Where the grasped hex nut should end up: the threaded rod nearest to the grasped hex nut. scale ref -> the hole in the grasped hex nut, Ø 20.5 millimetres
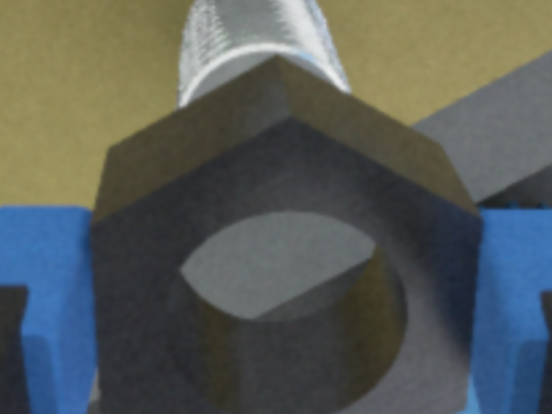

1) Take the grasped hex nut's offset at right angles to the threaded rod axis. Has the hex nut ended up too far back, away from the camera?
Yes
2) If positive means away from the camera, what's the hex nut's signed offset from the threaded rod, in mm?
+7 mm
